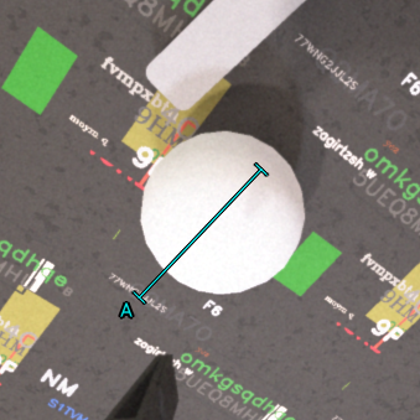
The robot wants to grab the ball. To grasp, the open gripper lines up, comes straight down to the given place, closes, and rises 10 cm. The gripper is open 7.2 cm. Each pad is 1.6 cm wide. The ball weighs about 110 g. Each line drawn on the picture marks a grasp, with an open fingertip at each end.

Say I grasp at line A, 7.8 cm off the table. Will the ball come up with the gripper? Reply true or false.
false
